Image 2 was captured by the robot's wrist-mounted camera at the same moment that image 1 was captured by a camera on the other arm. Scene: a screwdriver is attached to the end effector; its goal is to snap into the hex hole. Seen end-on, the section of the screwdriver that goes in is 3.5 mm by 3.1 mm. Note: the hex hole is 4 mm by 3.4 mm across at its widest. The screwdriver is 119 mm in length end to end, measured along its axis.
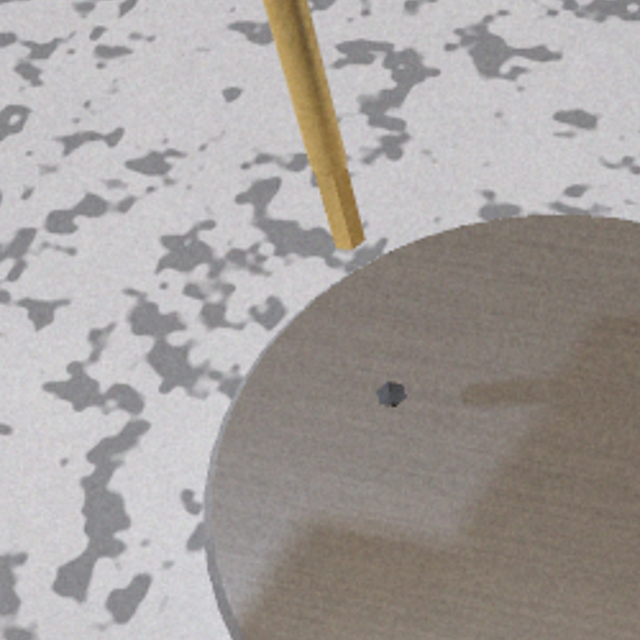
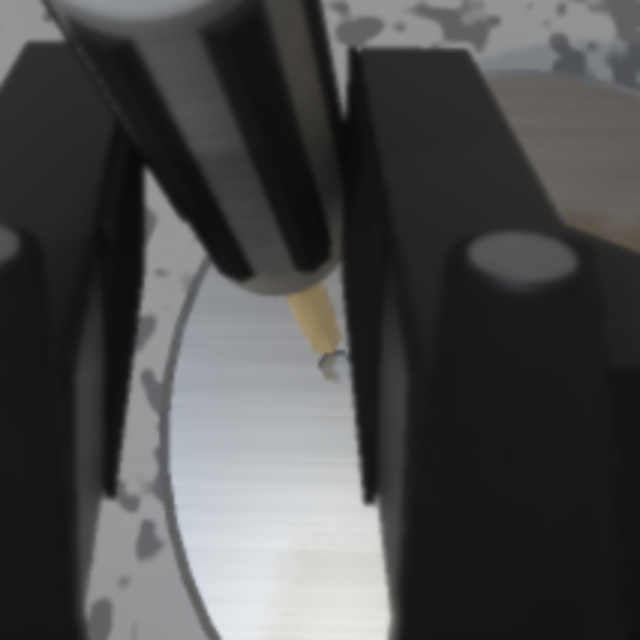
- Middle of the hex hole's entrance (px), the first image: (391, 394)
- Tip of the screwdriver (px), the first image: (349, 239)
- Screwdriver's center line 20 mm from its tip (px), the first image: (304, 73)
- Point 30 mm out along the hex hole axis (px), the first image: (358, 213)
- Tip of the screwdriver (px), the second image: (324, 337)
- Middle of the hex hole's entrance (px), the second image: (335, 365)
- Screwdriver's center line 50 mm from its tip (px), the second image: (282, 232)
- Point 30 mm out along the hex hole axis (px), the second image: (334, 322)
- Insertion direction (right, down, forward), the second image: [0.06, 0.39, 0.92]
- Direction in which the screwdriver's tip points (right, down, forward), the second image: [0.11, 0.39, 0.91]
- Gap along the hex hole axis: 27.2 mm
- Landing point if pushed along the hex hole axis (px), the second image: (326, 374)
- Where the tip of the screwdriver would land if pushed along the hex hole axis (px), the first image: (381, 399)
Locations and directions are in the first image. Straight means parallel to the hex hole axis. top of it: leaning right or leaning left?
left
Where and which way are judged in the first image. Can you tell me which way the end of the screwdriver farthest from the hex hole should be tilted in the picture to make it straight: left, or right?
Right
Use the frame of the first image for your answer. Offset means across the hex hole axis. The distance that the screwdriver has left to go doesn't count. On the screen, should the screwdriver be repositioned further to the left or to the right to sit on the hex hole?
It should be repositioned further to the right.
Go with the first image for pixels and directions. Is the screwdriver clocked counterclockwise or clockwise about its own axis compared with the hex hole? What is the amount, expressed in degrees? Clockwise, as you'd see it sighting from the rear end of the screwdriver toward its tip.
0°
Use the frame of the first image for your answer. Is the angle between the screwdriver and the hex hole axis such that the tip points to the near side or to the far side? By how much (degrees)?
Near side, 1°
